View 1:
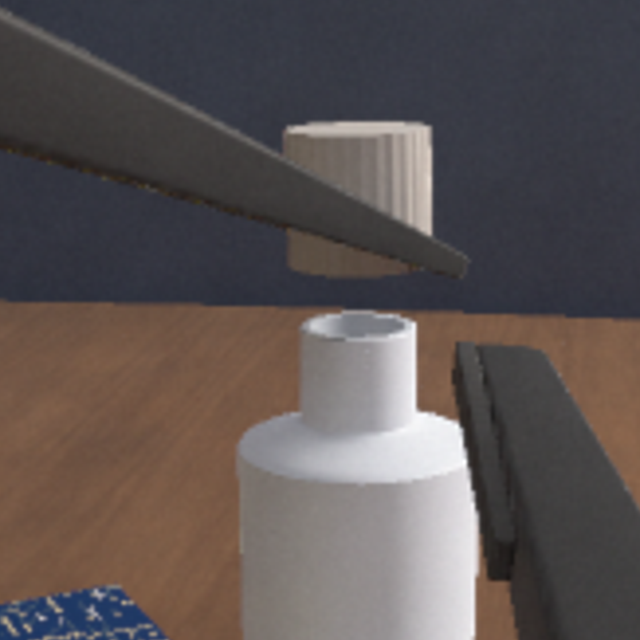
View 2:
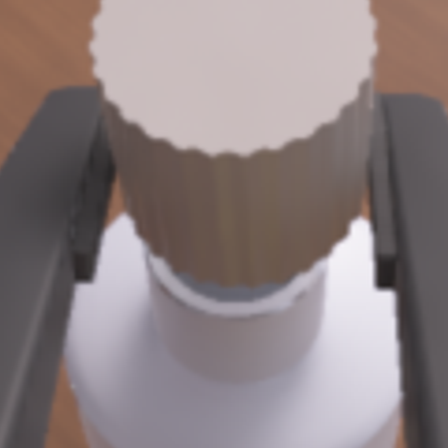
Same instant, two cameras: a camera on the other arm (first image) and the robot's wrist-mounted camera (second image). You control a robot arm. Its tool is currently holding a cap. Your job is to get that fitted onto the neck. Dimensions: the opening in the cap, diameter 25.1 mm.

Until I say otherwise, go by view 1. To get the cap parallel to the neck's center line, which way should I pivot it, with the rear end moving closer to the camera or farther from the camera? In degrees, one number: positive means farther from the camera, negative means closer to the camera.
-1
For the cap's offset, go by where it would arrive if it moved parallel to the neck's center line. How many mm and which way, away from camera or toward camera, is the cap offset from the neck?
1 mm toward the camera.
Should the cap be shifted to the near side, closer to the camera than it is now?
No
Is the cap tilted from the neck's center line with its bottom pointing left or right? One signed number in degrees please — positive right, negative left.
1
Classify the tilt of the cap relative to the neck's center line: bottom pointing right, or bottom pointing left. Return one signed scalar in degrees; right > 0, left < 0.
1
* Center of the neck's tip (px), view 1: (358, 325)
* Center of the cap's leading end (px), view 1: (360, 263)
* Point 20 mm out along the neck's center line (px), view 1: (357, 230)
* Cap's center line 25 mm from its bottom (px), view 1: (357, 142)
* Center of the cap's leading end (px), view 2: (244, 180)
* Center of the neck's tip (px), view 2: (236, 234)
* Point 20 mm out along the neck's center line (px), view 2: (233, 148)
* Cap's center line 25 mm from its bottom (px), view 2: (234, 52)
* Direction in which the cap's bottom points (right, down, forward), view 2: [0.02, 0.51, 0.86]
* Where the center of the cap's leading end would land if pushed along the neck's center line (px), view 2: (245, 234)
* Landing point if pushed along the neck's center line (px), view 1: (361, 326)
